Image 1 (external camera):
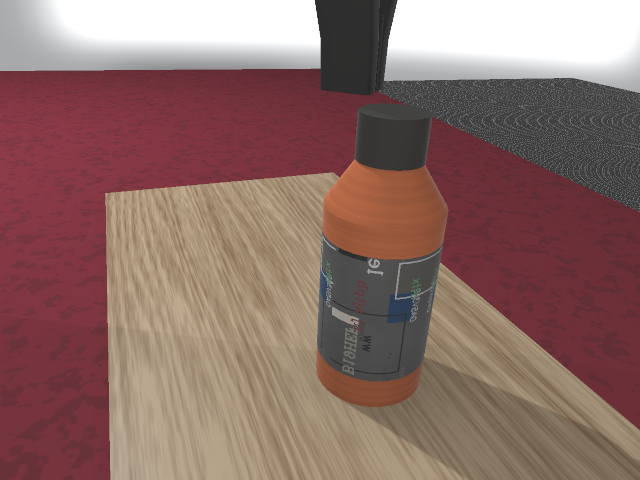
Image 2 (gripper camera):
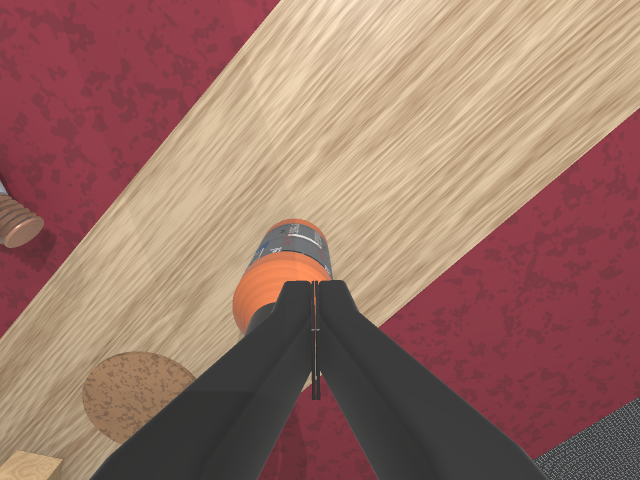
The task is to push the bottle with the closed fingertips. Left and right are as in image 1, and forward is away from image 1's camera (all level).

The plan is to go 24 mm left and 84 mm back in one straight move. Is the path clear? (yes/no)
yes
